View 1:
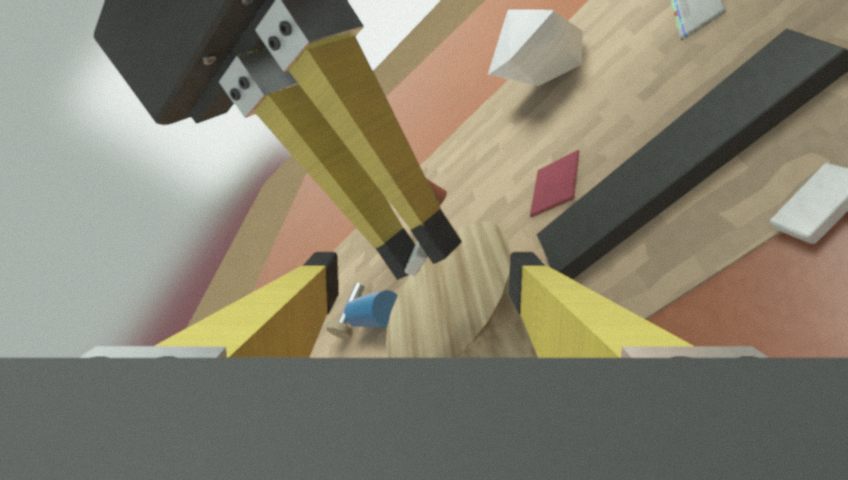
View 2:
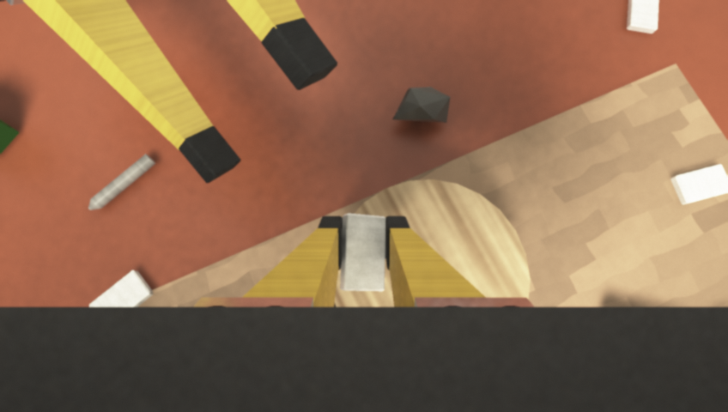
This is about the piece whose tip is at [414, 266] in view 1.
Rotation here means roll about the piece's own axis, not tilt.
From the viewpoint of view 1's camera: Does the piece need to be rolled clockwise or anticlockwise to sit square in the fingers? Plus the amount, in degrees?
clockwise, 23°
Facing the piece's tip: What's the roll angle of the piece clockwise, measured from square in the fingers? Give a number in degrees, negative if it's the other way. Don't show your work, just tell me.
-23
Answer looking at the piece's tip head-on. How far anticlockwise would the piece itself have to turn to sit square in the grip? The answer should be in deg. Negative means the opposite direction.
-23
